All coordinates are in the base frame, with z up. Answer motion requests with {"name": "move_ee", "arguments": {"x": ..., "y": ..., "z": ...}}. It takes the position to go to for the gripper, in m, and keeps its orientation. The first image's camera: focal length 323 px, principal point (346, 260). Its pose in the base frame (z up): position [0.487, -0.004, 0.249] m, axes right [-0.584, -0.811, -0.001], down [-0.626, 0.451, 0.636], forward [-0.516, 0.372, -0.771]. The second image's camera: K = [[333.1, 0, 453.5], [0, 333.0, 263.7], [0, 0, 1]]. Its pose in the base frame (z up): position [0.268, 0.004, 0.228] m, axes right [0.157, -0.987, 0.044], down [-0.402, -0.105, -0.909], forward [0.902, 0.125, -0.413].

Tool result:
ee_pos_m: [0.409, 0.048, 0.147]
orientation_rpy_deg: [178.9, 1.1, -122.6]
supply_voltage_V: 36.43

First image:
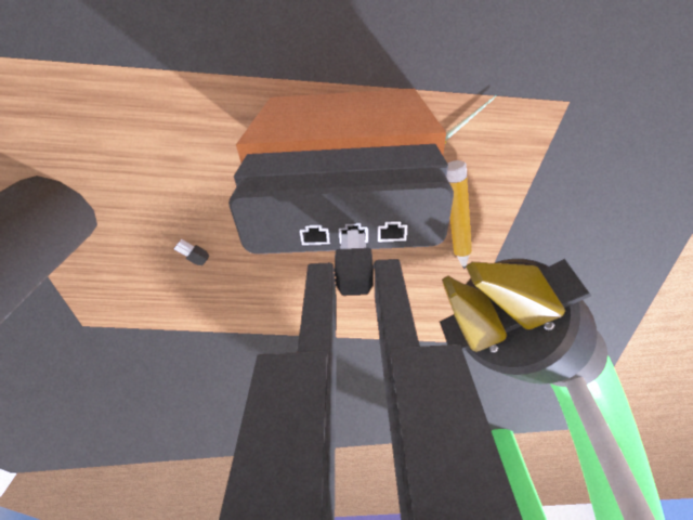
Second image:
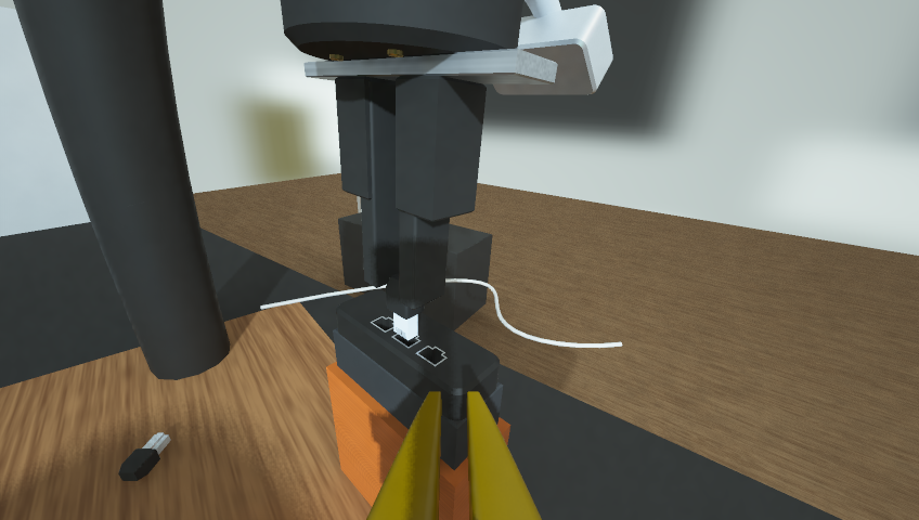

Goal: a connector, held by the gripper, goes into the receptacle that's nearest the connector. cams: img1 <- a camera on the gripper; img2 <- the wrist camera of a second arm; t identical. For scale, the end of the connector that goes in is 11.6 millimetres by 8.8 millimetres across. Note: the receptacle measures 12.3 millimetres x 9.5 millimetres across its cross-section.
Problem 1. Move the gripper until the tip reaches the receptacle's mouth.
{"name": "move_ee", "arguments": {"x": 0.409, "y": 0.048, "z": 0.144}}
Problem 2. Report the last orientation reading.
[178.9, 1.1, -122.6]
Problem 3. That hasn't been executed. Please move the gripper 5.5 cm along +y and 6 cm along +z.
{"name": "move_ee", "arguments": {"x": 0.409, "y": 0.103, "z": 0.207}}
